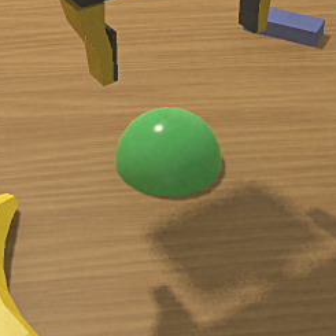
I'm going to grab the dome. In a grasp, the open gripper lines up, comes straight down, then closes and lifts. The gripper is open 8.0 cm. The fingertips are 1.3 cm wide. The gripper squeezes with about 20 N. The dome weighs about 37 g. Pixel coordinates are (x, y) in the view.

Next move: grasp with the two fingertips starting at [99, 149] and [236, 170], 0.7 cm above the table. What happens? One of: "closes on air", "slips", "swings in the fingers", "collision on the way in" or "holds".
holds
